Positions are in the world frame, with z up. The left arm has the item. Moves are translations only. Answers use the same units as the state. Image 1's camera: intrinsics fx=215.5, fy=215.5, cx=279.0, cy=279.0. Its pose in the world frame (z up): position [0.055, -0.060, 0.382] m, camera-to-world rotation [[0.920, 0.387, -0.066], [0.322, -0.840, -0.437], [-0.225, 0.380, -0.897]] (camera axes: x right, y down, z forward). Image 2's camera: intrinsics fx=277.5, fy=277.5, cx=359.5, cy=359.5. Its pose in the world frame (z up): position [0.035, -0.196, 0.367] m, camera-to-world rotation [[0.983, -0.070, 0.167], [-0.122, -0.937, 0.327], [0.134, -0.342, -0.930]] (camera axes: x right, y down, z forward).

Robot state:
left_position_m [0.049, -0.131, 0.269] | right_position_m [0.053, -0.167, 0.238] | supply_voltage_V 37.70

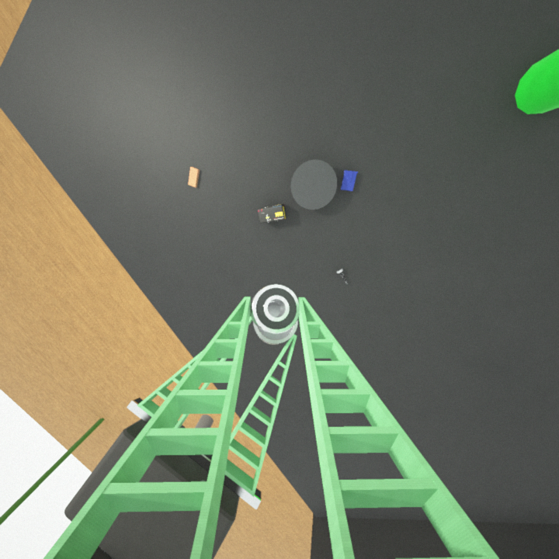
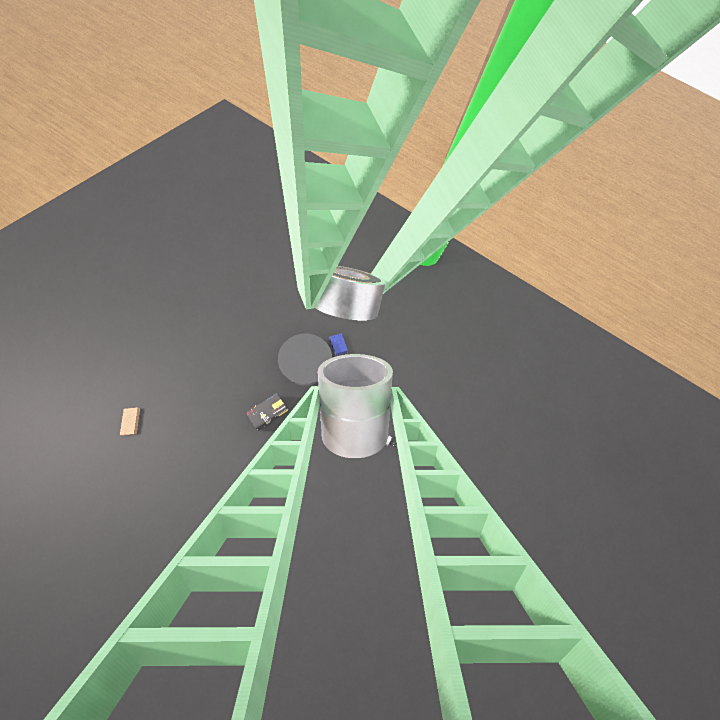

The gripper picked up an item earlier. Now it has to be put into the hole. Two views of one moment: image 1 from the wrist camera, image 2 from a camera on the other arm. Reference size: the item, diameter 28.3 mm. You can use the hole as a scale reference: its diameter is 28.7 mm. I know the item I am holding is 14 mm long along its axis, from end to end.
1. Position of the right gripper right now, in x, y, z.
[0.053, -0.167, 0.238]
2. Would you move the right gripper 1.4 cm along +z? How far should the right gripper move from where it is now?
[0.000, 0.000, 0.014]
